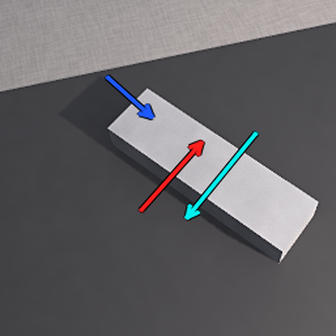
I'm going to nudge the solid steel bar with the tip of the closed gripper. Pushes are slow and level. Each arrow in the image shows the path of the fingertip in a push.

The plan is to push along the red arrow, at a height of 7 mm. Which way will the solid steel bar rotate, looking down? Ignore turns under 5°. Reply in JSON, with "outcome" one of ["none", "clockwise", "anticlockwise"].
{"outcome": "clockwise"}
